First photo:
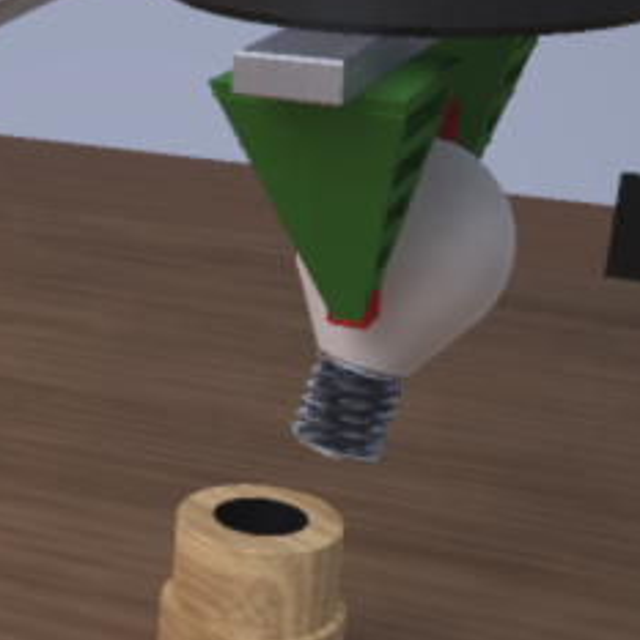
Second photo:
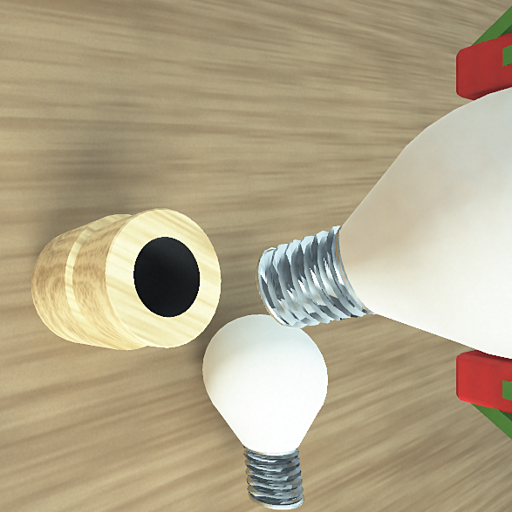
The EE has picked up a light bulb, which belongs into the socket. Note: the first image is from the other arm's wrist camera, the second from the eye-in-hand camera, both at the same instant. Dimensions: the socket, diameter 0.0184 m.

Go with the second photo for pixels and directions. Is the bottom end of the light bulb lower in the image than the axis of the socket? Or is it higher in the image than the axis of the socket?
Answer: Lower
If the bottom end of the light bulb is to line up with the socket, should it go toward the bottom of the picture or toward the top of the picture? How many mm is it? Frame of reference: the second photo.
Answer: Up, 4.3 mm
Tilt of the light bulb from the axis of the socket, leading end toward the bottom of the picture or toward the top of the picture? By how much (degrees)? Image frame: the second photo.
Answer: Down, 10°
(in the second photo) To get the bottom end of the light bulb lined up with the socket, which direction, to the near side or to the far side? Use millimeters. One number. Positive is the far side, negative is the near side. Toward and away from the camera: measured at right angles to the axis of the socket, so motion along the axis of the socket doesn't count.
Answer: -14.1
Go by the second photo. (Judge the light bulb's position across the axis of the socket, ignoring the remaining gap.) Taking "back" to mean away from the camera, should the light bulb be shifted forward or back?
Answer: forward
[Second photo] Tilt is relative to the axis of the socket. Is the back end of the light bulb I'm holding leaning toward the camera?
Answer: No.
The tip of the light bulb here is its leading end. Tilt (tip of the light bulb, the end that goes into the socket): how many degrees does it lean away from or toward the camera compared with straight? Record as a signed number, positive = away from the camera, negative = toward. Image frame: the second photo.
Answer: -10°
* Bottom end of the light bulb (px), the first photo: (334, 447)
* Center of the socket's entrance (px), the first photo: (260, 516)
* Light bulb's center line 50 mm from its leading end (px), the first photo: (424, 180)
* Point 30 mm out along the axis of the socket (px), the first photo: (273, 367)
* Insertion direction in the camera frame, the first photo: [-0.05, 0.95, 0.32]
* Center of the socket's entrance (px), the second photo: (168, 276)
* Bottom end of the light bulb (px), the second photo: (280, 288)
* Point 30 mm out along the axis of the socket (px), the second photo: (273, 265)
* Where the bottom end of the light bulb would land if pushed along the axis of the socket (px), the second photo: (217, 291)
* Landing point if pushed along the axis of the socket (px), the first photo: (324, 541)
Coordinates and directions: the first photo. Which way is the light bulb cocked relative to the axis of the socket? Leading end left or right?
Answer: Left
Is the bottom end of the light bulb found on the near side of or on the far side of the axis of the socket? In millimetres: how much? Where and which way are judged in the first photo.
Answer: Near side, 8.3 mm
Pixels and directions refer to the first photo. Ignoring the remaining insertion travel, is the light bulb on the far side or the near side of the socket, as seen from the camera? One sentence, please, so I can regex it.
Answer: It is on the near side.
